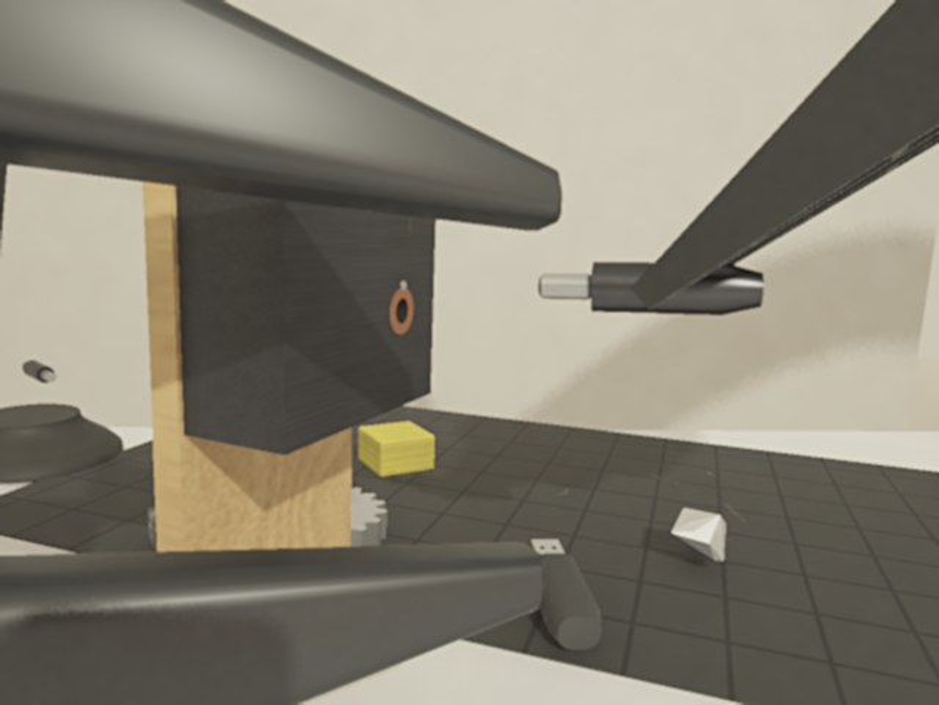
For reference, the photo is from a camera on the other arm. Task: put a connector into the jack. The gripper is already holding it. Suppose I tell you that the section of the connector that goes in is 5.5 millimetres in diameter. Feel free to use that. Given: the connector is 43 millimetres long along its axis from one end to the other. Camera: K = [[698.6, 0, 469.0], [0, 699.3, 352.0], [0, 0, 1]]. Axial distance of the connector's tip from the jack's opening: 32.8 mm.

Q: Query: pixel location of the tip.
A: [539, 285]
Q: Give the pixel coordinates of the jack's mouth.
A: [402, 310]
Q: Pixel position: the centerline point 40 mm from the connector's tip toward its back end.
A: [743, 289]
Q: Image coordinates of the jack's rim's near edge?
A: [395, 310]
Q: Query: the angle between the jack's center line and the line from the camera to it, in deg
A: 60.8 deg
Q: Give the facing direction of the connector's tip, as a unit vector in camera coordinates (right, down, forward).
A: [-0.97, -0.04, 0.26]
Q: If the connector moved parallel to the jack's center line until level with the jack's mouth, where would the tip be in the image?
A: [402, 276]
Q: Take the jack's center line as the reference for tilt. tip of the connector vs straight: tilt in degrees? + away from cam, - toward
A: -8.8°
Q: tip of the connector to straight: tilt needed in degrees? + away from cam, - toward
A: +8.8°
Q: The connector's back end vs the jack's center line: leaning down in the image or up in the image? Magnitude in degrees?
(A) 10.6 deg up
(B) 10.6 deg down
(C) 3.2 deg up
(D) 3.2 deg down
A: C
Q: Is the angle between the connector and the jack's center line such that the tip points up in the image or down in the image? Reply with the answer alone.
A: down
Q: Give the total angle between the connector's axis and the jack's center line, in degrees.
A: 9.3 deg
